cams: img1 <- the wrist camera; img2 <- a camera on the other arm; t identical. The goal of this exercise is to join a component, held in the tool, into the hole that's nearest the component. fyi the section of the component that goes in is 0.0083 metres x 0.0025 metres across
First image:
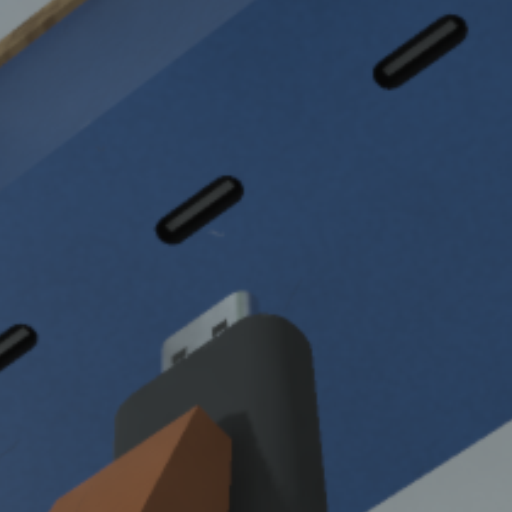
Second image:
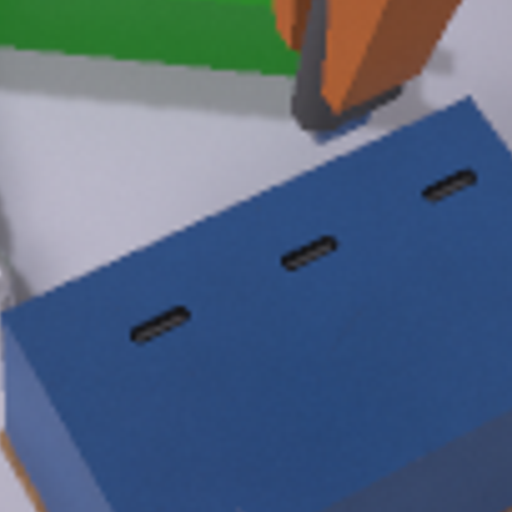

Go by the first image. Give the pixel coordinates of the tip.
(210, 326)

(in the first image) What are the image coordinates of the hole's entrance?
(199, 210)

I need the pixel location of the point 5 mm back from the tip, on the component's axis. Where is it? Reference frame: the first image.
(211, 366)

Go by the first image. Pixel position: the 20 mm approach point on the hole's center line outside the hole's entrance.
(189, 335)

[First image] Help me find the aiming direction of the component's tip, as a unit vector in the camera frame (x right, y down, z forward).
[-0.04, -0.59, 0.81]

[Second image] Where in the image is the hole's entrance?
(309, 252)

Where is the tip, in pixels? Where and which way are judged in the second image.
(340, 127)

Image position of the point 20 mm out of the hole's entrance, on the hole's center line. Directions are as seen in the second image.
(320, 167)

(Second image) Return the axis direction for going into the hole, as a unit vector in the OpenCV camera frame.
[-0.11, 0.69, 0.72]

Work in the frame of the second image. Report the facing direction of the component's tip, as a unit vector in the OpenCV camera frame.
[-0.15, 0.63, 0.76]

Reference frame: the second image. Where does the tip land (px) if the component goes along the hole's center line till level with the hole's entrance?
(326, 233)

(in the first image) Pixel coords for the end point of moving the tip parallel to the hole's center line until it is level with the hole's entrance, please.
(220, 172)

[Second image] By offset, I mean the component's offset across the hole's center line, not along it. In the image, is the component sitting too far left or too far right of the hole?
Right

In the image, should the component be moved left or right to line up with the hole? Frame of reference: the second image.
Left

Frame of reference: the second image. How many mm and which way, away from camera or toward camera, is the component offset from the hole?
3.3 mm away from the camera.

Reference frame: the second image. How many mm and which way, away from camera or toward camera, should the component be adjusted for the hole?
3.3 mm toward the camera.
